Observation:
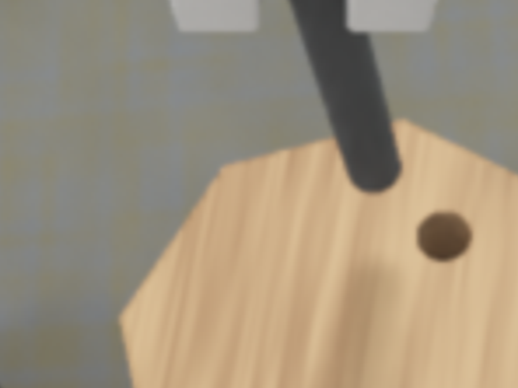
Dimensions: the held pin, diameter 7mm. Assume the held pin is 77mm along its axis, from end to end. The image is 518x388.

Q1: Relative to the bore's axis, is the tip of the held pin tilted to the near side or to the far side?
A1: Far side
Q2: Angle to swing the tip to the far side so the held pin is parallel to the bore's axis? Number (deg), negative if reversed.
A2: -5
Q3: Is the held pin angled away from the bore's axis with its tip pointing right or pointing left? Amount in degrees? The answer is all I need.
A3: 2 degrees right
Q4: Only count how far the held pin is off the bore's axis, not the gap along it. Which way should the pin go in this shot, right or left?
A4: It should go right.
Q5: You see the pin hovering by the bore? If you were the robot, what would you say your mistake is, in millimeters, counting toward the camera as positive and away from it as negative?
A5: -2.9 mm
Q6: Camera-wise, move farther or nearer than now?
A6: Nearer
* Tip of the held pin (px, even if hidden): [374, 170]
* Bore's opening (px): [443, 236]
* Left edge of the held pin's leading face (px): [353, 173]
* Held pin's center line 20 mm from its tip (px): [356, 107]
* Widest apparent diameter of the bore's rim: 56 px
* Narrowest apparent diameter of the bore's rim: 51 px
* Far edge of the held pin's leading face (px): [371, 150]
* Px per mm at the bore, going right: 7.6
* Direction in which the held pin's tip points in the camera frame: [0.14, 0.36, 0.92]
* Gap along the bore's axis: 16.6 mm
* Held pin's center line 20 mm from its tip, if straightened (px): [360, 93]
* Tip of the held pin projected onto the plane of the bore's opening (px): [385, 225]
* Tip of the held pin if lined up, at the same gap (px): [436, 181]
